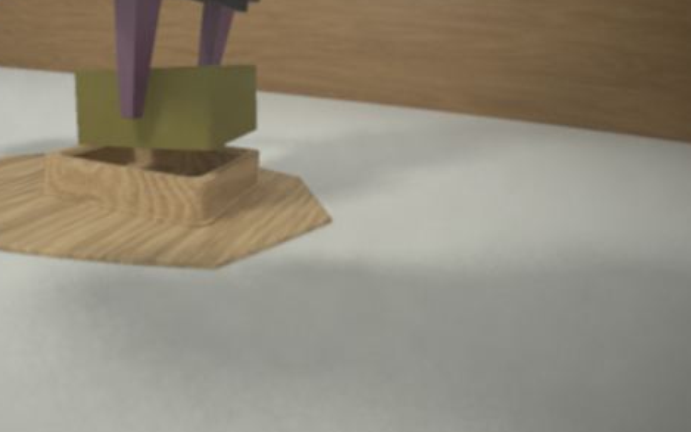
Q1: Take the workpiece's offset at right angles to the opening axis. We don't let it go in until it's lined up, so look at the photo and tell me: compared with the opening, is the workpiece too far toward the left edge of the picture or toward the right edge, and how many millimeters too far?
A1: Toward the right edge, 5 mm
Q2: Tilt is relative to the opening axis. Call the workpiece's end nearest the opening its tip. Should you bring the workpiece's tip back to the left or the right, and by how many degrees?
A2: The left, 5°
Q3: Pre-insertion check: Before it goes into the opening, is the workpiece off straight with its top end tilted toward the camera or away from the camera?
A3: Its top end is tilted 2° away from the camera.
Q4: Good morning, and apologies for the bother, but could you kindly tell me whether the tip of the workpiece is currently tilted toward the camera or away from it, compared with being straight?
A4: Toward
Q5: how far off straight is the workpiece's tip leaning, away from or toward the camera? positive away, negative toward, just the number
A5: -2°
